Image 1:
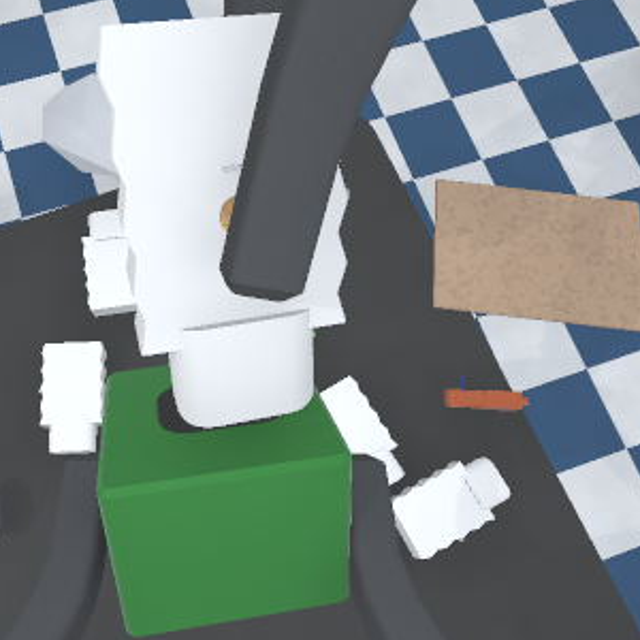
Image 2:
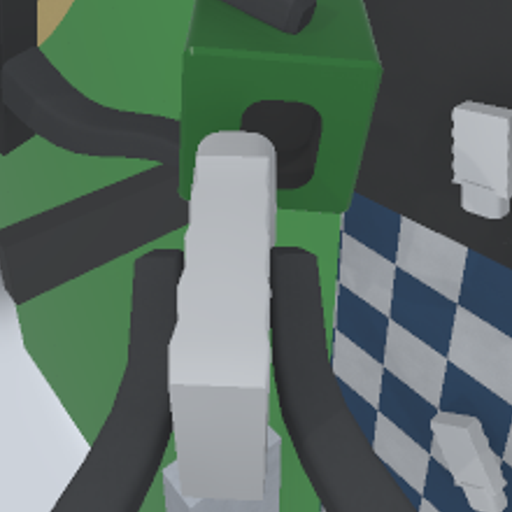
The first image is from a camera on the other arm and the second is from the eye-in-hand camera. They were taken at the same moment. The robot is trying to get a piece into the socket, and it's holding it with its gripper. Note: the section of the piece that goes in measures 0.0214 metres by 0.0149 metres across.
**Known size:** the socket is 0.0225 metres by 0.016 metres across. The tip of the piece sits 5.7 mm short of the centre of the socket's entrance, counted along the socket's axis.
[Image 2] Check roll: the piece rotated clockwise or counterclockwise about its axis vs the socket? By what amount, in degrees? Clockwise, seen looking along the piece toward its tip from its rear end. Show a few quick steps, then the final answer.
Across its tip, its midline runs from [200, 172] to [272, 174]
Matched to the socket, that would run from [200, 170] to [272, 176]
So it's rolled about 5° counterclockwise
=> counterclockwise, 5 degrees
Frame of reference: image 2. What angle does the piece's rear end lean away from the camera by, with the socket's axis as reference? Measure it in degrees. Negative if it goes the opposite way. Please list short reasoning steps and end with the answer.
If it were straight, the piece would be seen about 41° from end-on
It's seen about 41° from end-on
Its rear end leans 41 - 41 = 0°
=> 0
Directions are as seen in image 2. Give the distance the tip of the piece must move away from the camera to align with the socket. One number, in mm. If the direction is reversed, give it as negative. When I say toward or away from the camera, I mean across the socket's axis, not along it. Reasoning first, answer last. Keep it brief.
Image 2: tip at [236, 173], socket at [278, 146]
Image 1: tip at [242, 395], socket at [220, 402]
Let g be the gap along the axis, d the offset away from image 2's camera, and s the offset to the right in image 2
s ≈ -8.1 mm
In image 2 it looks 5.0 mm out along the axis: 0.62 g + 0.78 d + 0.04 s = 5.0
In image 1 it looks 3.6 mm across the axis (right is positive): 0.99 d - 0.16 s = 3.6
Solving: g = 5.7 mm, d = 2.3 mm
=> -2.3
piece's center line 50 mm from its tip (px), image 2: [221, 421]
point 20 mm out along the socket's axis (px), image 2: [279, 218]
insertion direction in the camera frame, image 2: [0.06, -0.57, 0.82]
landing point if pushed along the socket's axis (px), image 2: [237, 154]
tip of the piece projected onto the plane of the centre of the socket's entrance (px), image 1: [244, 425]
